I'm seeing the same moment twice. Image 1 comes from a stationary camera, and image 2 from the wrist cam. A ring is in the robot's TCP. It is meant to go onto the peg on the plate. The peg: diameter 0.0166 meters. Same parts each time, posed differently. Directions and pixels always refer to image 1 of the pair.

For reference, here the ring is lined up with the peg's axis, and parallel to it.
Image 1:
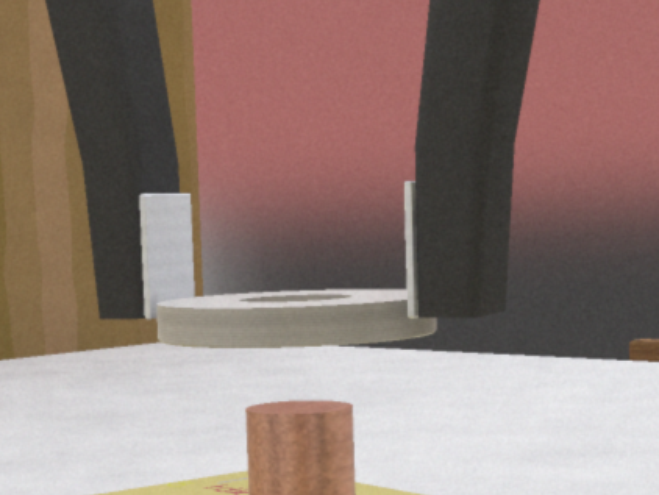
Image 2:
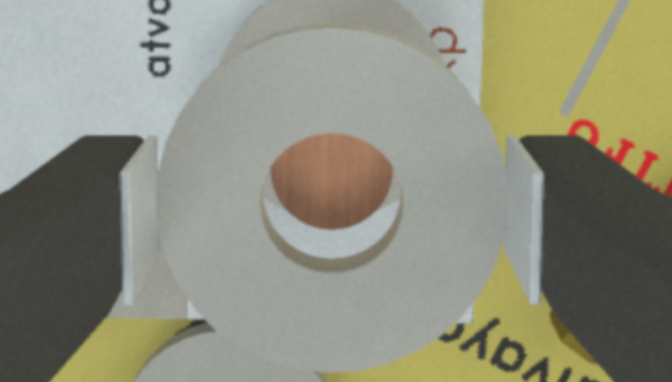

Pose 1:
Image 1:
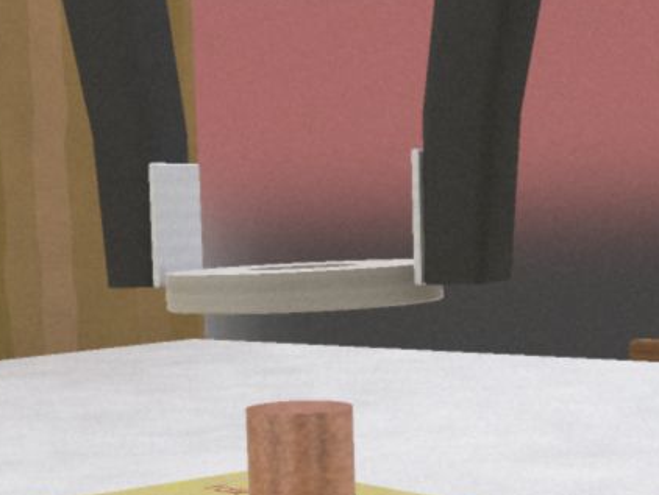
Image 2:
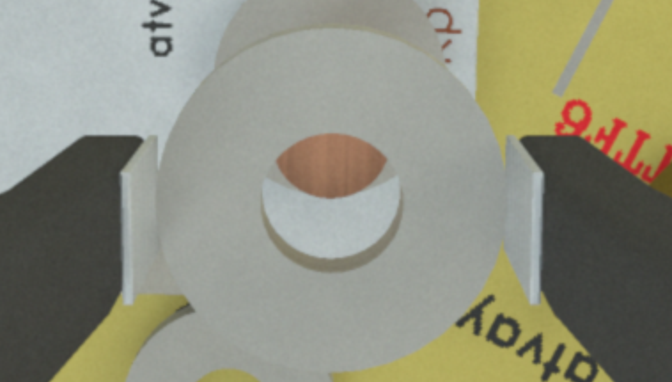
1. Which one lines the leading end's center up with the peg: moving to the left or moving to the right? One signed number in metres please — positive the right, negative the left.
-0.0014
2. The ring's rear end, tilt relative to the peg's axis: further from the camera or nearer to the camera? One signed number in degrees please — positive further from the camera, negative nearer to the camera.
0
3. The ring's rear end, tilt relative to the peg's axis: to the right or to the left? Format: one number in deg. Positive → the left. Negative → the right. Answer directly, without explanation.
+1
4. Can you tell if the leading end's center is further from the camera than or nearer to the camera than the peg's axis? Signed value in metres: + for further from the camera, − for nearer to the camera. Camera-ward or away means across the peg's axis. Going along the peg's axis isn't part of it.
+0.0028
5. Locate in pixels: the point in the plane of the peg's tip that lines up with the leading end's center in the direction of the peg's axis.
x=307, y=404
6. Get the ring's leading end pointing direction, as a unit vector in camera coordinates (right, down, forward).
[0.05, 0.99, 0.10]

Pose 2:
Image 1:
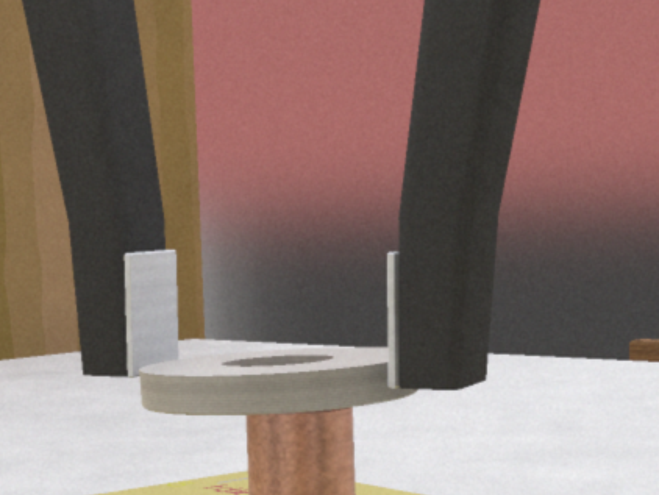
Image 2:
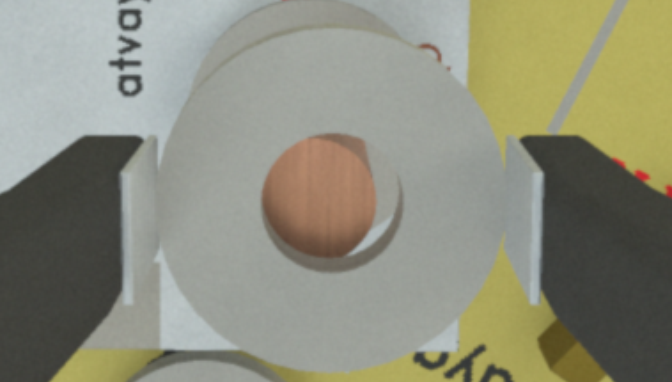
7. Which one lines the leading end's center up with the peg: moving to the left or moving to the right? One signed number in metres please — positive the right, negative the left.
+0.0029
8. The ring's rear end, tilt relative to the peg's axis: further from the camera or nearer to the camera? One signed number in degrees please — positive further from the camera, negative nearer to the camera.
+1
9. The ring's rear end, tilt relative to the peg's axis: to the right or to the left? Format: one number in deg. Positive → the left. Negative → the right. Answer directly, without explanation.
+1
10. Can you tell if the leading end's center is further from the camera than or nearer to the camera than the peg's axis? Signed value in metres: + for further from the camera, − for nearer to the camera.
-0.0006
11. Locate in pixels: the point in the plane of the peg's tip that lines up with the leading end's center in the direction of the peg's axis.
x=280, y=408
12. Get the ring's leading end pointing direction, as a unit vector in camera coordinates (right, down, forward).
[0.06, 0.99, 0.09]
